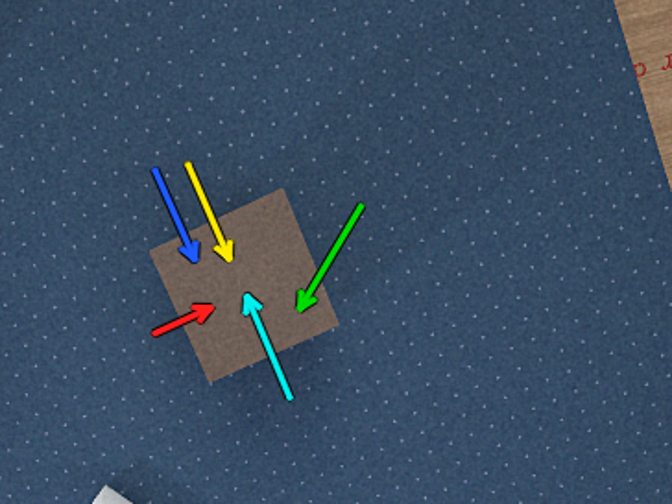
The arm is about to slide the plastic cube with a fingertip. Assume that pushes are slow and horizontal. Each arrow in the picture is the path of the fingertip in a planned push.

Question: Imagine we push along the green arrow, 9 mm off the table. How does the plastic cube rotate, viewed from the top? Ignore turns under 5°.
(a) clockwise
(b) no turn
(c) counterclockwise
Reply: a
